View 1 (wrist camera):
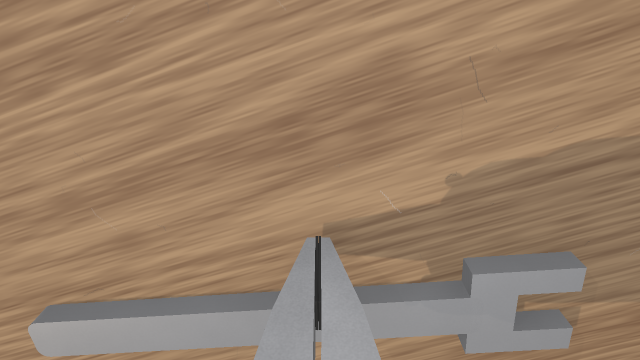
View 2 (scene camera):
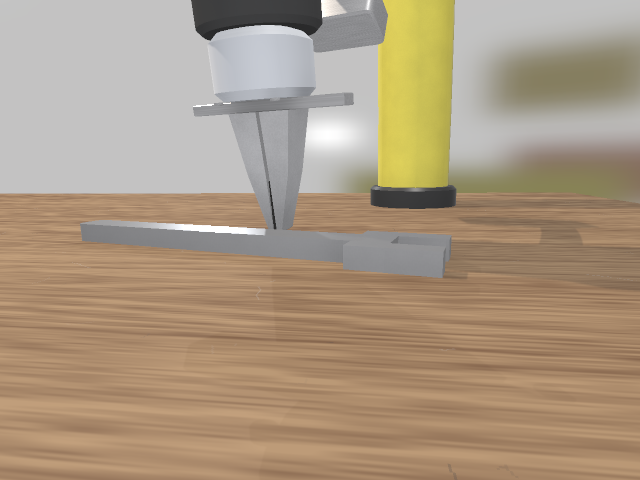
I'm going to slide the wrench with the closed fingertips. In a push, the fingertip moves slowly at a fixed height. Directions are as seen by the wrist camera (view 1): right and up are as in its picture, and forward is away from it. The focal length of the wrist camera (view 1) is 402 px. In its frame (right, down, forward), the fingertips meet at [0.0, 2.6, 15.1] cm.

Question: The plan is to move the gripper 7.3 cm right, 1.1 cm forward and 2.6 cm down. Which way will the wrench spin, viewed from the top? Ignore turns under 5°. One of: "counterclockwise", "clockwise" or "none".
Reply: clockwise
